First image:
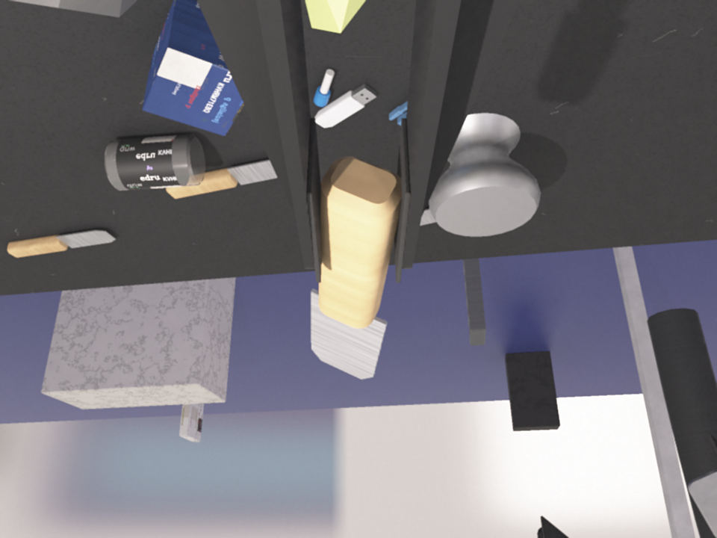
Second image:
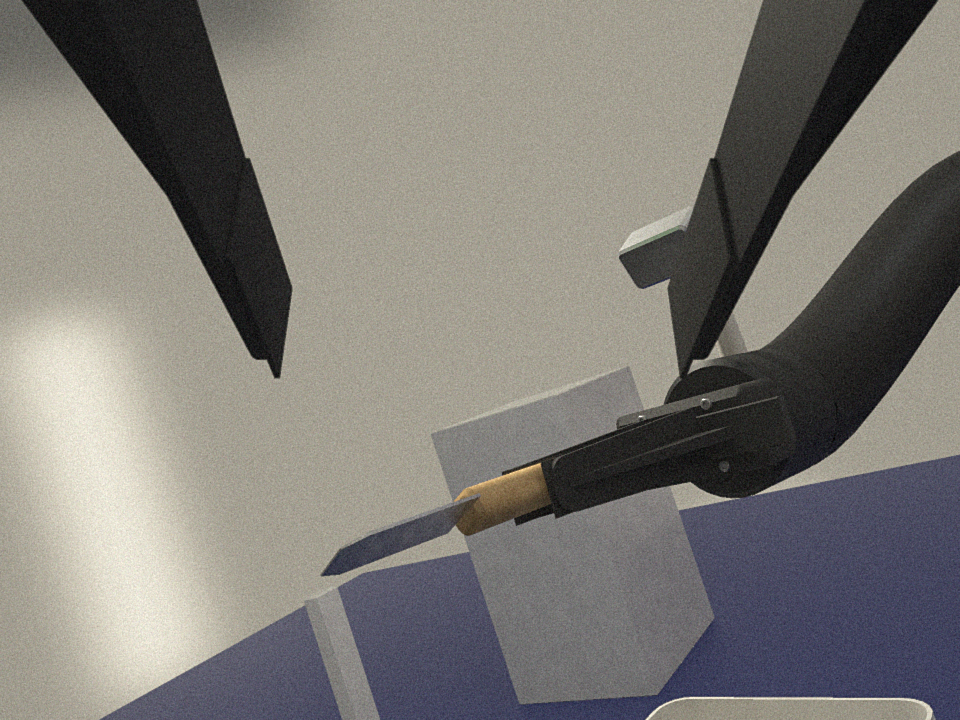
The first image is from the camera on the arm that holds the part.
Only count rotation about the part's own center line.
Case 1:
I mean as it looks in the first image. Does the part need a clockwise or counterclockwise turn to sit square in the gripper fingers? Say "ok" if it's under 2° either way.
counterclockwise

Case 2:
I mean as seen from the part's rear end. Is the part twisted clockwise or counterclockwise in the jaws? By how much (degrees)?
clockwise, 24.7°

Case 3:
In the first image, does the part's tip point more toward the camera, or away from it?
away

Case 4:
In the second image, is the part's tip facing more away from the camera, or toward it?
toward

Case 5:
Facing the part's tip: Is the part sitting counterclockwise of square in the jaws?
yes
